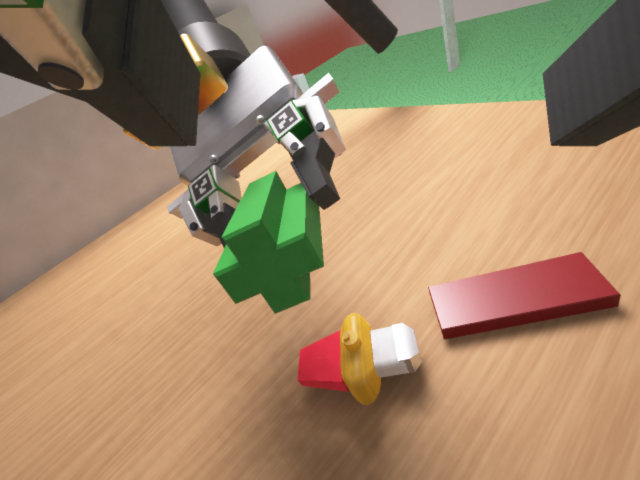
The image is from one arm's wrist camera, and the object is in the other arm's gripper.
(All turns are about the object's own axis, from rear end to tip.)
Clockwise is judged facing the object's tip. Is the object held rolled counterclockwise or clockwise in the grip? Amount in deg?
Clockwise, 11 degrees
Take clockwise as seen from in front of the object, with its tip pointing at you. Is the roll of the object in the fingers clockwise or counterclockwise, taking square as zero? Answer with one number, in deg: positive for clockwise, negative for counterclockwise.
11
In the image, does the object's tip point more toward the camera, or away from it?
Toward
